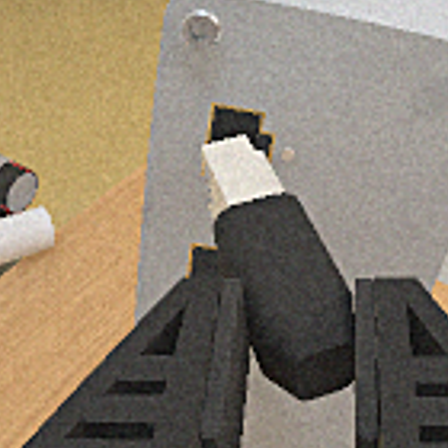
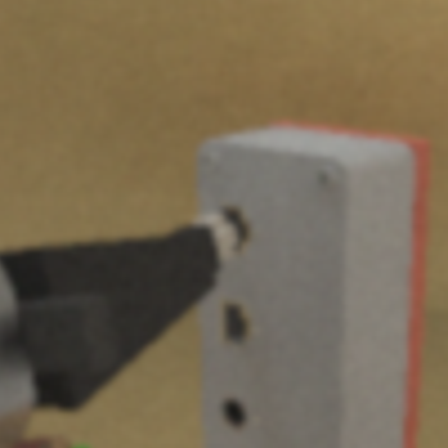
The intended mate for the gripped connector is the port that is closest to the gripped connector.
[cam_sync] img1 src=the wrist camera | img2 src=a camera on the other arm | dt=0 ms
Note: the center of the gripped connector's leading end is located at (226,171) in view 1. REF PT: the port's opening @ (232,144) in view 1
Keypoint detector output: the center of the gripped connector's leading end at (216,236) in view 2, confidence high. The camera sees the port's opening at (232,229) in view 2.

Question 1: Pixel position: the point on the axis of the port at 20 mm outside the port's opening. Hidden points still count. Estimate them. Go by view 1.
(215,224)
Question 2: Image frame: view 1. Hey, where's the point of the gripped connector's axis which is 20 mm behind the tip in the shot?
(269,260)
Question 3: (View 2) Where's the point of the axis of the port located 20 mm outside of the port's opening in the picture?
(181,243)
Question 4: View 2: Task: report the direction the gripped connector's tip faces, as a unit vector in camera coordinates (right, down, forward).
[0.29, -0.33, 0.90]
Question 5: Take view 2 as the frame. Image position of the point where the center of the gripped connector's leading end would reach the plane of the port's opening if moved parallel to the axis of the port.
(232,232)
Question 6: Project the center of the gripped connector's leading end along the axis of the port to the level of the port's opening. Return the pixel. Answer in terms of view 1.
(231,148)
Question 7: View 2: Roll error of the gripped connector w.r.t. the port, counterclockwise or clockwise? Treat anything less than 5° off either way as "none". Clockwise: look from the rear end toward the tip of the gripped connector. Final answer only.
Counterclockwise
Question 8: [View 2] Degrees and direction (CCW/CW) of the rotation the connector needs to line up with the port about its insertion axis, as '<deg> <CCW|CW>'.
13 CW
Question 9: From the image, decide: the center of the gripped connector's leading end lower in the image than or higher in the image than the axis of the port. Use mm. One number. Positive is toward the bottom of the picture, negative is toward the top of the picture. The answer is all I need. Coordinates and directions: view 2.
0.7
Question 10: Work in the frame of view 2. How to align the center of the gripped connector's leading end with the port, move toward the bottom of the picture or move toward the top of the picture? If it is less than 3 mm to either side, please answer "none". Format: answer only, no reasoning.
none
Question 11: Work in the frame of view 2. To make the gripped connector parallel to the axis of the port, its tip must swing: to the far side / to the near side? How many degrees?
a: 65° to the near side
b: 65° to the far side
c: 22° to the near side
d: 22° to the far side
c
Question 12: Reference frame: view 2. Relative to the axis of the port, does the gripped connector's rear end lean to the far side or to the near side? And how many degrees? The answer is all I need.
22° to the near side
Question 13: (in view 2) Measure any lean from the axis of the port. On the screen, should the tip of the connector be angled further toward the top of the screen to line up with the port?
No
